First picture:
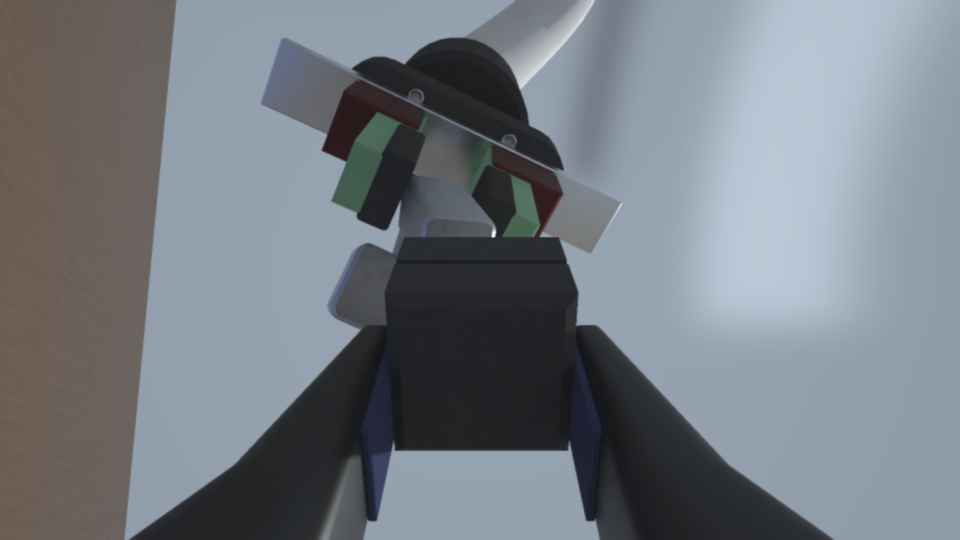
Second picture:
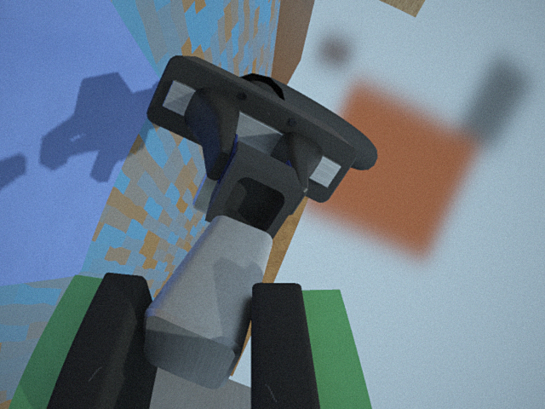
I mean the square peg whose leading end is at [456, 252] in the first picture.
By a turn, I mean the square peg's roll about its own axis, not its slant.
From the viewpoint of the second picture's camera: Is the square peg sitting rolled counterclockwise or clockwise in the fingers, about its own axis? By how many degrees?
Clockwise, 17°
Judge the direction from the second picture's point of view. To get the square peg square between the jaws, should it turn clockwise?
No
